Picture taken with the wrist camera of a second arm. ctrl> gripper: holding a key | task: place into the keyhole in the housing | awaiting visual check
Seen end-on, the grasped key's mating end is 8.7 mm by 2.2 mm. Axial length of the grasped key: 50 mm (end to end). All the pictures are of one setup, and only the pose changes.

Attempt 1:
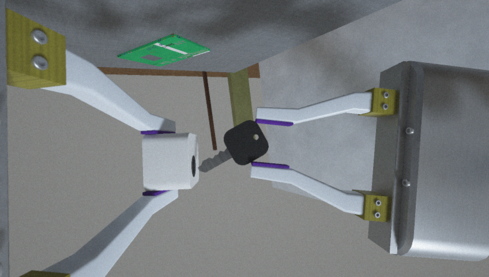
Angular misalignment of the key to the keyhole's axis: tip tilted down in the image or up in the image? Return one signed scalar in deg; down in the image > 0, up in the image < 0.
27
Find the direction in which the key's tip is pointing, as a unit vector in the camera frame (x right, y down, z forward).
[-0.87, 0.48, -0.09]

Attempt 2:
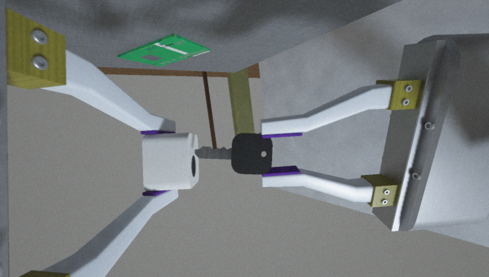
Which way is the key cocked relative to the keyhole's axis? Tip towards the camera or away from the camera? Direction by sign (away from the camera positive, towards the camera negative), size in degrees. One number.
-2
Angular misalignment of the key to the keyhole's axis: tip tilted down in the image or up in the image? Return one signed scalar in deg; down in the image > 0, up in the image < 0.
-5
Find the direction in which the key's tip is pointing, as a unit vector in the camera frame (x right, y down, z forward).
[-1.00, -0.05, -0.08]

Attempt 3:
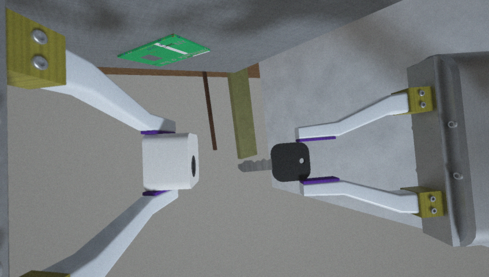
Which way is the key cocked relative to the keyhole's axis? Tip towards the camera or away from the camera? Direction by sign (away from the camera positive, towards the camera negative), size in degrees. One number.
1
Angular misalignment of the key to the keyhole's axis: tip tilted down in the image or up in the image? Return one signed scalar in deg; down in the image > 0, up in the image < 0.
2
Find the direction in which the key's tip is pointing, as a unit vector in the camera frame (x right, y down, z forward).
[-1.00, 0.08, -0.05]

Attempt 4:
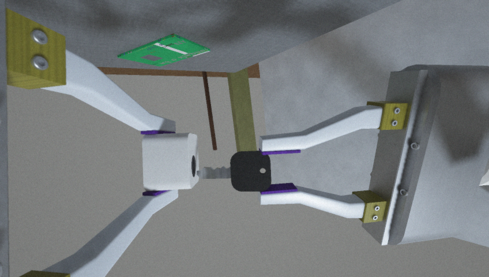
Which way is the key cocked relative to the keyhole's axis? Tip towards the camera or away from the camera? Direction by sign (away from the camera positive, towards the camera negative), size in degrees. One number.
9
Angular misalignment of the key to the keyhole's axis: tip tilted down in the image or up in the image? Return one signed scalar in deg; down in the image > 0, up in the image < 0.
-1
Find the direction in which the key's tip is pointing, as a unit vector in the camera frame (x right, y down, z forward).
[-0.99, 0.04, 0.10]

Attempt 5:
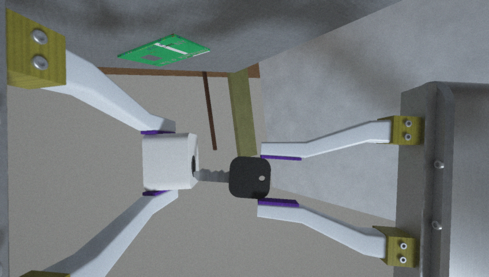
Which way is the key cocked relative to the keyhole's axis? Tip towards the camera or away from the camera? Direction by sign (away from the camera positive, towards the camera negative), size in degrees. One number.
5
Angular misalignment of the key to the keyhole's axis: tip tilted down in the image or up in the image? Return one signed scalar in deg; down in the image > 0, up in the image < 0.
-7
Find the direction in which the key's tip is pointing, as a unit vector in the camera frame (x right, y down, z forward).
[-1.00, -0.06, 0.04]

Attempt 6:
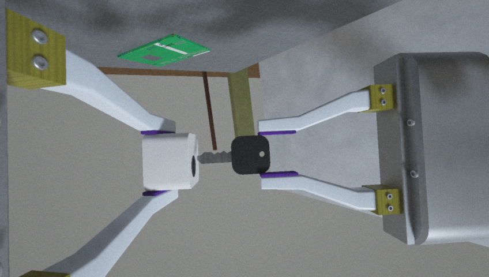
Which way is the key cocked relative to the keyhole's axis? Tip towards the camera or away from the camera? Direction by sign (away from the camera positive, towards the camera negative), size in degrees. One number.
0
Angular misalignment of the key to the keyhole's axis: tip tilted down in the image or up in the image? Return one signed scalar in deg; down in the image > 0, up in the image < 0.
1
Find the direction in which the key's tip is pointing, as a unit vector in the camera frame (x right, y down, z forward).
[-1.00, 0.05, -0.06]

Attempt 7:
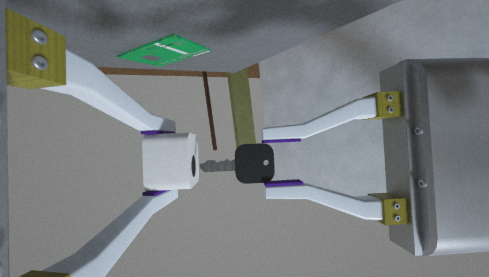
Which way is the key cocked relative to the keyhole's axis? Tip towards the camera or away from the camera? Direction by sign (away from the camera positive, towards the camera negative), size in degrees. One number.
0
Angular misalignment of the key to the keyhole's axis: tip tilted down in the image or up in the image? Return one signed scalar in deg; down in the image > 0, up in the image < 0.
0
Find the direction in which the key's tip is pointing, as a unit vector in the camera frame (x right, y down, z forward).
[-1.00, 0.04, -0.06]

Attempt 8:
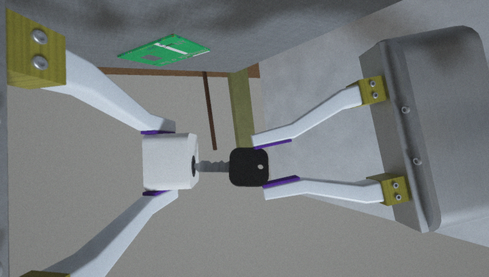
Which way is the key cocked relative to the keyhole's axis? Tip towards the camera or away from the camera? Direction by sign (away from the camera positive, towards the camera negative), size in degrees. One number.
2
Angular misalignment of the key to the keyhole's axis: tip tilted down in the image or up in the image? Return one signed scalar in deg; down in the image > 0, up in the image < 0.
-4
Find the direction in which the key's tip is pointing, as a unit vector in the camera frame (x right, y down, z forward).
[-1.00, -0.02, -0.02]
